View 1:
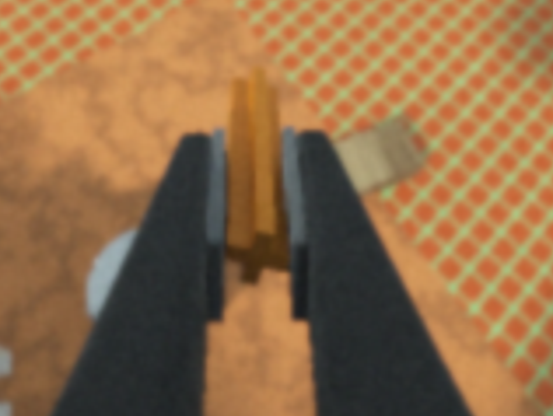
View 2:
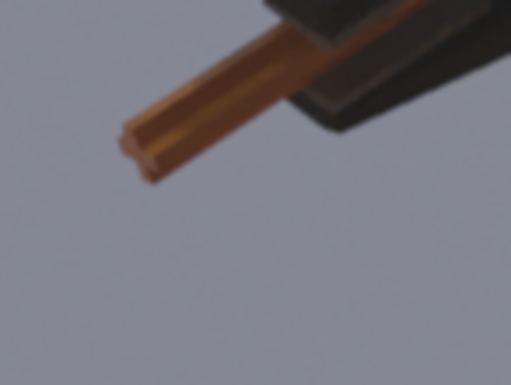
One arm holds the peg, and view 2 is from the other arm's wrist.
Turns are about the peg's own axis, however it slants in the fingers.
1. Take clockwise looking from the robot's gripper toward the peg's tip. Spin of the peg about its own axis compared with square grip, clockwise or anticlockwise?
clockwise
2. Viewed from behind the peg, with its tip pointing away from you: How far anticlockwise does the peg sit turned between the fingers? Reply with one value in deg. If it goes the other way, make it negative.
-17
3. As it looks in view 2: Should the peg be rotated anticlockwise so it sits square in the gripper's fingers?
no
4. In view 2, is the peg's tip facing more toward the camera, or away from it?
toward
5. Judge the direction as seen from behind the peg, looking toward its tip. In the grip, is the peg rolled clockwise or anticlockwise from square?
clockwise
